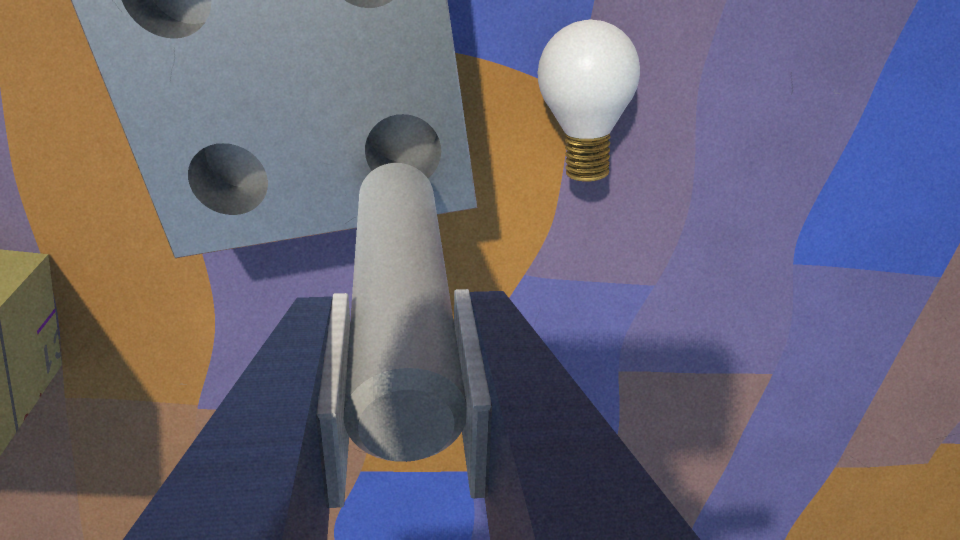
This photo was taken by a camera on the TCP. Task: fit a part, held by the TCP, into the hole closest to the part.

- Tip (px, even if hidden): (396, 194)
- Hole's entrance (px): (403, 151)
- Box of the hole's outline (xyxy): [365, 114, 441, 186]
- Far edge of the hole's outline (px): (404, 186)
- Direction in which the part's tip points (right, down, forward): [-0.12, -0.50, 0.86]
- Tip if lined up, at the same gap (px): (403, 158)
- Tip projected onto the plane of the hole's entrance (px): (396, 186)

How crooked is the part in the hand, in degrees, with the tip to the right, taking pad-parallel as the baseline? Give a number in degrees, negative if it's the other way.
0

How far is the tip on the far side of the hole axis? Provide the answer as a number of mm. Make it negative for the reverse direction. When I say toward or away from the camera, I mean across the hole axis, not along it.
8.6

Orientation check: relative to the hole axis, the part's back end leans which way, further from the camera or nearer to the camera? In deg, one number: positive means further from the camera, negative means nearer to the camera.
1

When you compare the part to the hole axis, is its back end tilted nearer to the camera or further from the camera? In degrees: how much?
Further, 1°

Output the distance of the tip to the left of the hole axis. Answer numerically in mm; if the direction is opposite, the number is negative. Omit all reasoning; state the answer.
1.9

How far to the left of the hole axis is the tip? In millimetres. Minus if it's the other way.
1.9
